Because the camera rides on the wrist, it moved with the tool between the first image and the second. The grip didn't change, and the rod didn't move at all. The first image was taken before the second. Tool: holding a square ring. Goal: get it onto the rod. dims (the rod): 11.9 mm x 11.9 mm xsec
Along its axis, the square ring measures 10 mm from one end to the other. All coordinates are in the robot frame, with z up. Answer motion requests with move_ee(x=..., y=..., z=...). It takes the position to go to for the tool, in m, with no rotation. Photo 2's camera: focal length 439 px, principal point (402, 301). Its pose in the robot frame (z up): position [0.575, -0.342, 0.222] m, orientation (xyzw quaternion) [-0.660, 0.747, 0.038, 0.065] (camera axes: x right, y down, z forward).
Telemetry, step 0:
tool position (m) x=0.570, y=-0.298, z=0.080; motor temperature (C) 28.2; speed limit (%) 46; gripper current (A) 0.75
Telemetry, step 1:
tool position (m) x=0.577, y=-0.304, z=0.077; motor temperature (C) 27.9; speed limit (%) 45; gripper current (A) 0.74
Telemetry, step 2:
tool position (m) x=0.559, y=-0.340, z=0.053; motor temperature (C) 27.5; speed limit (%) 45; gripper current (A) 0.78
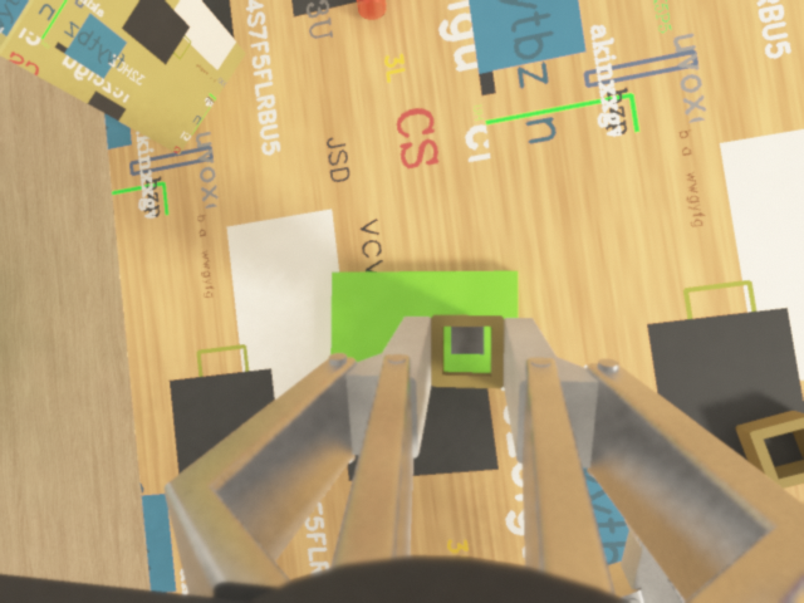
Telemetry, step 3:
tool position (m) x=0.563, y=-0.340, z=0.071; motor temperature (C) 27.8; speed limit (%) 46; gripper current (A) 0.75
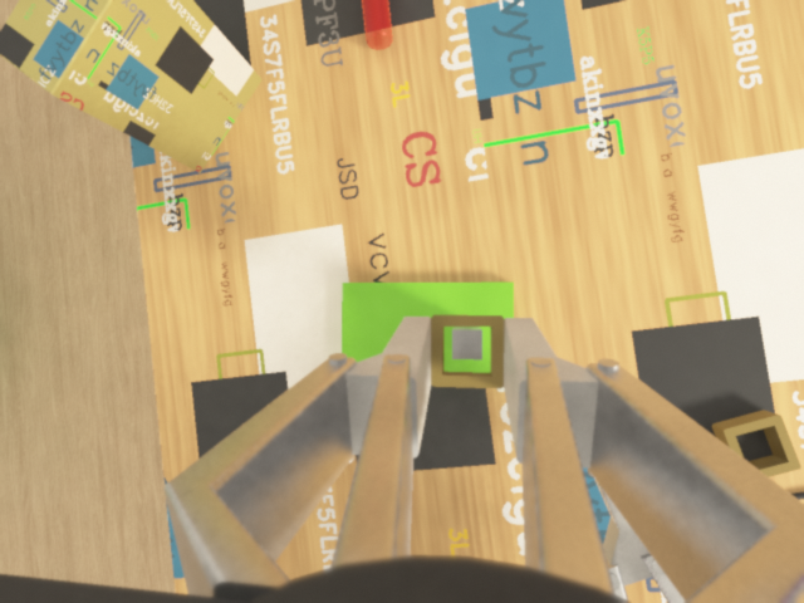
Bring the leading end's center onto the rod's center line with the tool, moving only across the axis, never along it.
move_ee(x=0.563, y=-0.340, z=0.071)
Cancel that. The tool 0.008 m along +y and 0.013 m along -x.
move_ee(x=0.550, y=-0.332, z=0.071)
